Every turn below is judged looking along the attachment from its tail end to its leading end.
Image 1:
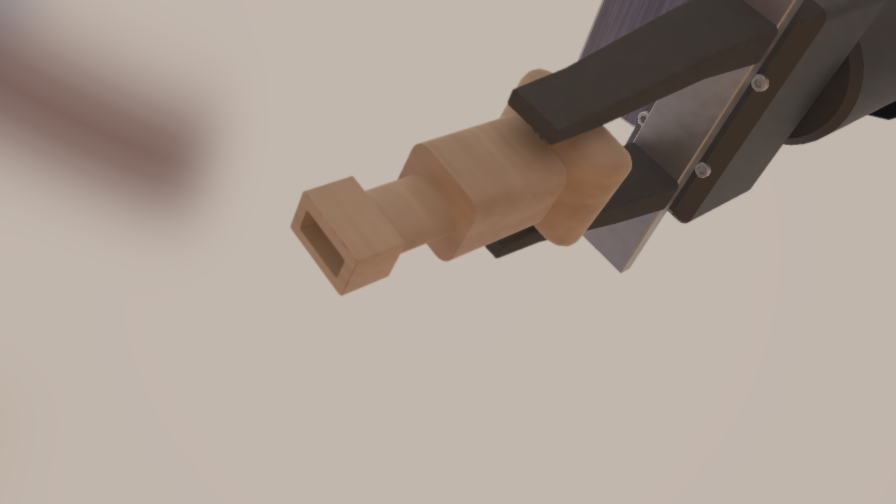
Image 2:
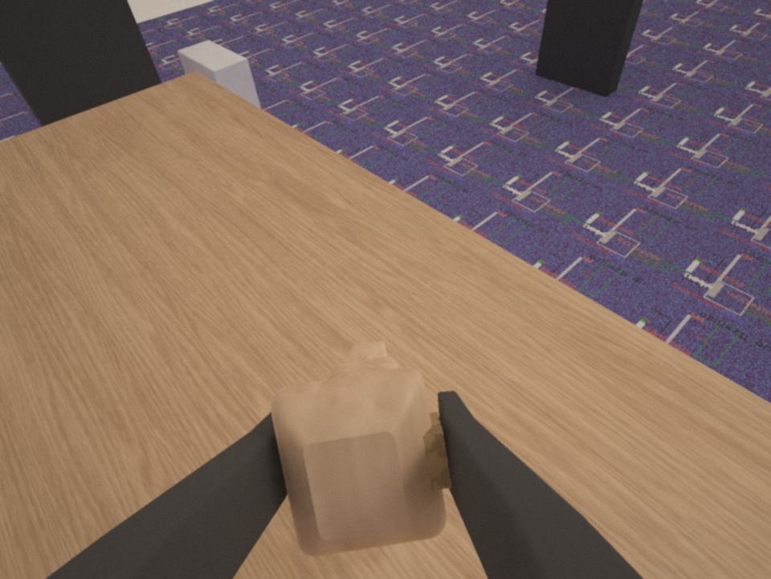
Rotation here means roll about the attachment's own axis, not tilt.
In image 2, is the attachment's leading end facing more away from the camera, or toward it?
away
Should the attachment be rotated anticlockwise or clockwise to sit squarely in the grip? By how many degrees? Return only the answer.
5.2° clockwise
